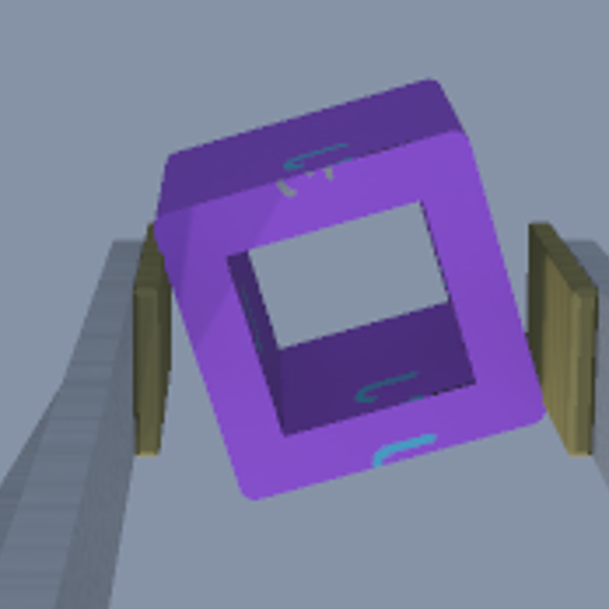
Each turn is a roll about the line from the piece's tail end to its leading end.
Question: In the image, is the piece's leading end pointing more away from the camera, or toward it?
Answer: Away
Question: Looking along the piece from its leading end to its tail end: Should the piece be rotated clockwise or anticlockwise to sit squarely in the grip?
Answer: Anticlockwise
